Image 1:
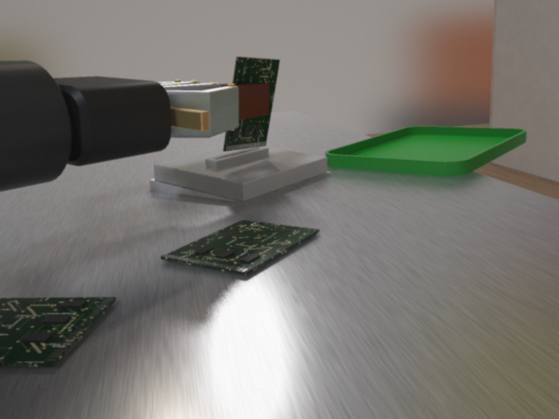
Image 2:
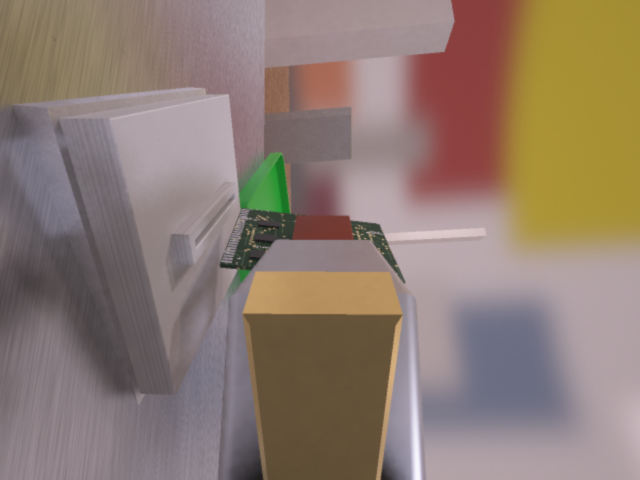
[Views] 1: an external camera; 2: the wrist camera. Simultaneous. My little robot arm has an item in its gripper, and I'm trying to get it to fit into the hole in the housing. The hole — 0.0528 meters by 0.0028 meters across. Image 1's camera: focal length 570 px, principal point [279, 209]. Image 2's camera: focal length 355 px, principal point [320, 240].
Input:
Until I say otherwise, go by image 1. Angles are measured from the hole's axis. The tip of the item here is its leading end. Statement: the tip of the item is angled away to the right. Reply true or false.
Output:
false
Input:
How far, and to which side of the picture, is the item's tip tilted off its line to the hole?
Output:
9.3° to the left
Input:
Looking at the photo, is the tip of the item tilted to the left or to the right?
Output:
To the left.
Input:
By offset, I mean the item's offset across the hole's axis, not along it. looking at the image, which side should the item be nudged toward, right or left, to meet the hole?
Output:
left
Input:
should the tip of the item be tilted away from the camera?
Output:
no
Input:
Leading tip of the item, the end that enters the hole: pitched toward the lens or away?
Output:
Away
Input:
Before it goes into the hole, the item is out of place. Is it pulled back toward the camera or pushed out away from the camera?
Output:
Pulled back
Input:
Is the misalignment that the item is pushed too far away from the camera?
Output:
No
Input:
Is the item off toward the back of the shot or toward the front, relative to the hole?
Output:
Toward the front
